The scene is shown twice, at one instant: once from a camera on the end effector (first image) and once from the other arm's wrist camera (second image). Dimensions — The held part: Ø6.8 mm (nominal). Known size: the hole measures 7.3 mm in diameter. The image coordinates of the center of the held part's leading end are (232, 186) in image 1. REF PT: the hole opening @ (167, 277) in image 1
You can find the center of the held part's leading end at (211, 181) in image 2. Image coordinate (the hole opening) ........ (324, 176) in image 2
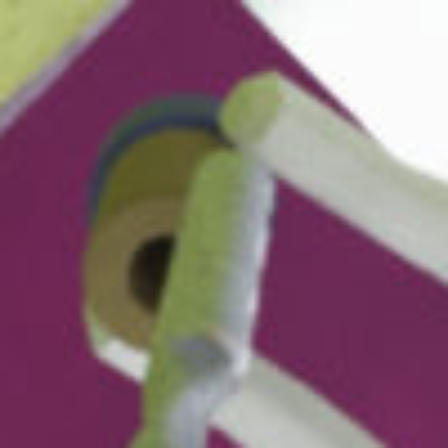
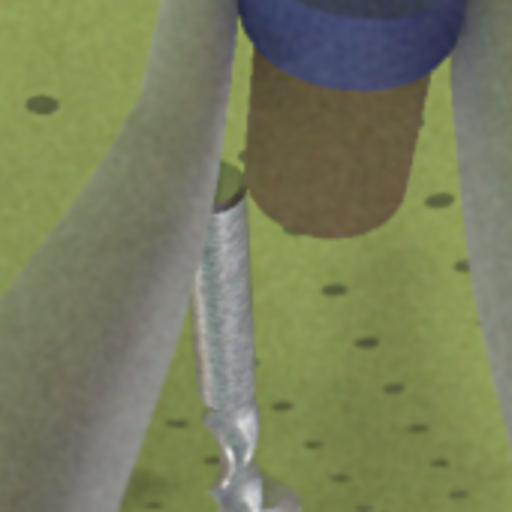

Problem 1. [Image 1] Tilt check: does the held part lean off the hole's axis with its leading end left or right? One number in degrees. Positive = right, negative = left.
2
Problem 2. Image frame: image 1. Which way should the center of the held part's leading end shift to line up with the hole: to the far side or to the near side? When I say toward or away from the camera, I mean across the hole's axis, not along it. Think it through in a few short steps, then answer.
Image 1: leading end at (232, 186), hole at (167, 277)
Image 2: leading end at (211, 181), hole at (324, 176)
Let g be the gap along the axis, d the offset away from image 1's camera, and s the offset to the right in image 1
s ≈ 4.3 mm
In image 1 it looks -8.2 mm out along the axis: 0.32 g + 0.95 d - 0.04 s = -8.2
In image 2 it looks 2.1 mm out along the axis: 0.65 g + 0.31 d + 0.7 s = 2.1
Solving: g = 3.1 mm, d = -9.5 mm
Answer: Far side
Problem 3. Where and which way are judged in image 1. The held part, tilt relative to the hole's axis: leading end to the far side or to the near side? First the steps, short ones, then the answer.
Leading end at (232, 186)
30 mm back along its center line: (201, 337)
If it were straight, that would be at (219, 307)
The difference has a component of 33.4 px to the far side
At about 13.57 px/mm, that's 33.4 / 13.57 = 2.5 mm
Its back end leans asin(2.5 / 30) = 5° that way, so its leading end points to the near side
Answer: Near side
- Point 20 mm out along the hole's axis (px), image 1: (152, 359)
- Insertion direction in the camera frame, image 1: [0.15, -0.49, 0.86]
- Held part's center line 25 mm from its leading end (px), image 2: (223, 334)
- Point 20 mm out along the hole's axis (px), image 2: (306, 301)
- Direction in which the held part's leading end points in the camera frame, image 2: [-0.04, -0.72, -0.70]
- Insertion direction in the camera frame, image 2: [0.05, -0.70, -0.71]
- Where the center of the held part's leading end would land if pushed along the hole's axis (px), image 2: (212, 158)
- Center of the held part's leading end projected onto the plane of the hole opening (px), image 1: (233, 174)
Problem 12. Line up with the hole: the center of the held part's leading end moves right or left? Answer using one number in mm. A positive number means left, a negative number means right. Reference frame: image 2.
-10.5
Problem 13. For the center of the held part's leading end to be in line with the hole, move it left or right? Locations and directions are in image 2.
Right
